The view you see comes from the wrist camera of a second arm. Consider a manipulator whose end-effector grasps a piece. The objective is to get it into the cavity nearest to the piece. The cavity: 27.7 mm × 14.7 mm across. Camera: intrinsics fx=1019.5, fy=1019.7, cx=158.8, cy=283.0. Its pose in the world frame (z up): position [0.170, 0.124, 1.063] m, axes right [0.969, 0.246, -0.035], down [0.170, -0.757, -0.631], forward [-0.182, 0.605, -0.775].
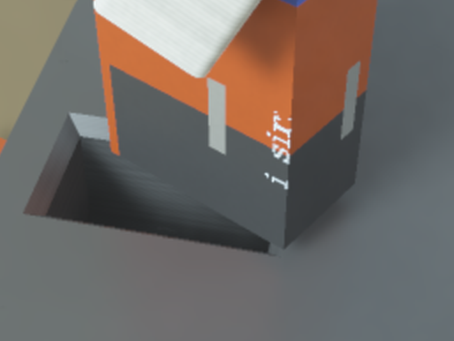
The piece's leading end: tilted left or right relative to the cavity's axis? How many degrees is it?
1.2° right
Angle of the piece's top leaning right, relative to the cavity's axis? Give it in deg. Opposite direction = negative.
-1.2
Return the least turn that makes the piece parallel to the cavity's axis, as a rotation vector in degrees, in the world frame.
[2, 2, 0]
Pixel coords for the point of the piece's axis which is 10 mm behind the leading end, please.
(229, 108)
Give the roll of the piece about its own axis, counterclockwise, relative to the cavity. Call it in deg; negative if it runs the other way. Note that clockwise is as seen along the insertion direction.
-27.5
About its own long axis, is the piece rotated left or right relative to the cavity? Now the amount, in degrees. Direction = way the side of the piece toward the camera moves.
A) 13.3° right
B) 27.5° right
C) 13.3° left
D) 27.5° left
D
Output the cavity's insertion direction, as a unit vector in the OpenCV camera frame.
[0.04, 0.63, 0.77]
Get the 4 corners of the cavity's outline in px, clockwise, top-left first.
(78, 124), (289, 155), (268, 241), (43, 204)
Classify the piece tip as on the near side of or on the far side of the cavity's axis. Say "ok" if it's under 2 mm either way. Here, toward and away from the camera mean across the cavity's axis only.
ok
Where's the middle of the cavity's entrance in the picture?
(168, 179)
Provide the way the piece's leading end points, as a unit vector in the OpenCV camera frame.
[0.05, 0.66, 0.75]
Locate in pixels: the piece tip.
(230, 172)
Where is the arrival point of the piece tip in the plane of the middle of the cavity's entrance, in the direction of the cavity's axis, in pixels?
(229, 176)
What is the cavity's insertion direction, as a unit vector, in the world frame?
[0.00, 0.00, -1.00]
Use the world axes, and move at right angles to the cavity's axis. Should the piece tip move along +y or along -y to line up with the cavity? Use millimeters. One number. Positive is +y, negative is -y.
-2
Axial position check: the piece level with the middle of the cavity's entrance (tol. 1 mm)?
Yes
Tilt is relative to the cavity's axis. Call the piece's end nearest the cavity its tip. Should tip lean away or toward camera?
away
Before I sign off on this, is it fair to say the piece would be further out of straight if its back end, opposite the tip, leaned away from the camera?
Yes
